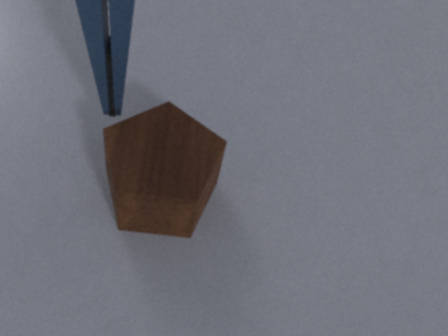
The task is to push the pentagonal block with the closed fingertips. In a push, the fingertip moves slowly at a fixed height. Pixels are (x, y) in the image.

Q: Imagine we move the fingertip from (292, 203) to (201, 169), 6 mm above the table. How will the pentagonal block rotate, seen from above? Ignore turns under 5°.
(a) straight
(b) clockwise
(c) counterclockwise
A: c
